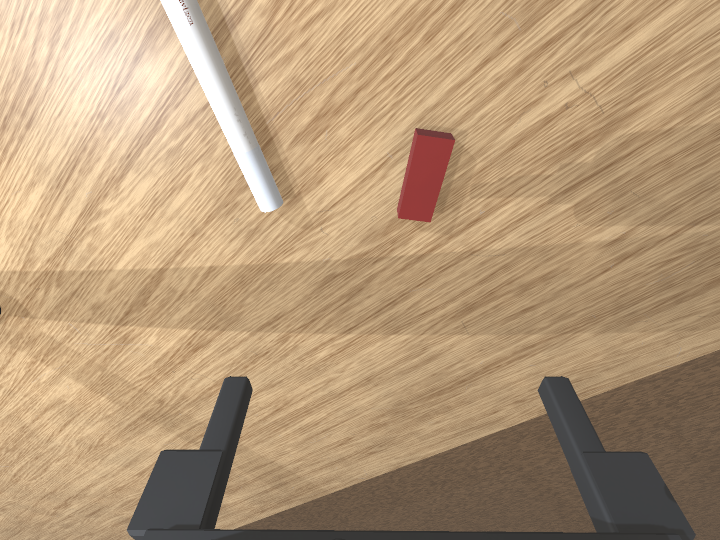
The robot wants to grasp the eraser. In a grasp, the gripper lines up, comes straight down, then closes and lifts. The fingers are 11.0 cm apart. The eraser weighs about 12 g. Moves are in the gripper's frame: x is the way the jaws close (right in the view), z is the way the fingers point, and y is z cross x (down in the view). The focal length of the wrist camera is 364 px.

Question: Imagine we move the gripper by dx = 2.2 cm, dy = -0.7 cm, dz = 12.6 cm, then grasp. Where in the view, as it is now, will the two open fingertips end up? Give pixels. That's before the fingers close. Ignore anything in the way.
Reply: [331, 206] and [503, 204]

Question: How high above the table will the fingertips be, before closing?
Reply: 1.6 cm

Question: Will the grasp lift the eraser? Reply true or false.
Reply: false

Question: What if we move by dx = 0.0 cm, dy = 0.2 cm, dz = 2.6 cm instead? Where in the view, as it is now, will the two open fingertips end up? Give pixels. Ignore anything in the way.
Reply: [267, 333] and [514, 332]

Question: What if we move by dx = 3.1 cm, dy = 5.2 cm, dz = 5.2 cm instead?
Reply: [344, 357] and [534, 356]

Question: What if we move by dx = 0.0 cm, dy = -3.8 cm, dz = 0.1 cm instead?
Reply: [230, 309] and [570, 307]

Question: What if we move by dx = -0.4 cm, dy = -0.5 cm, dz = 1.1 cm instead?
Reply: [246, 349] and [522, 348]

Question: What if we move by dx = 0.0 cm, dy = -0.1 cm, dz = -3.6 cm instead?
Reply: [223, 478] and [583, 480]

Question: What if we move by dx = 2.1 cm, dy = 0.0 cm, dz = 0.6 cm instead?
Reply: [309, 368] and [587, 368]

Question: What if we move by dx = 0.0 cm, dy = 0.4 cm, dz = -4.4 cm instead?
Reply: [220, 513] and [588, 516]

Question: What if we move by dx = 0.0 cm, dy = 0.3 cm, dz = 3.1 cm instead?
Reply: [270, 326] and [510, 325]
